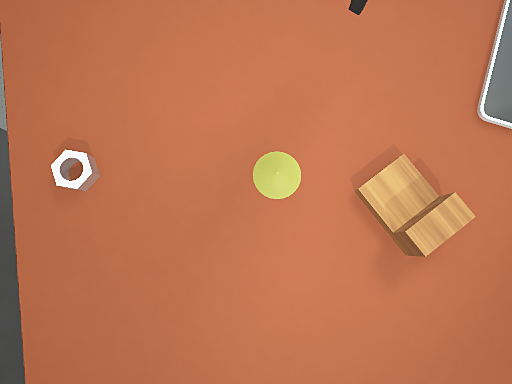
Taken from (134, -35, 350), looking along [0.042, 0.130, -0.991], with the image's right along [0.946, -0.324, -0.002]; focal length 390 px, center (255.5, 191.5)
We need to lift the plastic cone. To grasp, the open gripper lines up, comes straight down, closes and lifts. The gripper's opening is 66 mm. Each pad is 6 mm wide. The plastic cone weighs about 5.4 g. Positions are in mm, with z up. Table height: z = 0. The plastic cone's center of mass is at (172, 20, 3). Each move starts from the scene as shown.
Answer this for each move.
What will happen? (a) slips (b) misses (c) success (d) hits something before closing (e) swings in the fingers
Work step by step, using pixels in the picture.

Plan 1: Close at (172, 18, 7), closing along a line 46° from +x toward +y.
Open fingertips: (262, 208) and (294, 142)
Their height above the table: 7 mm
Way in: clear.
The fingers overlap it by 4 mm from their tips.
They meet a corner or a slope.
That's too steep for friction to hold.
Answer: a

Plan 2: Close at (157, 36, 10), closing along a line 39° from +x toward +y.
Open fingertips: (235, 192) and (274, 130)
Their height above the table: 10 mm
Way in: clear.
Between the pads: nothing. They close 9 mm short of it.
Answer: b
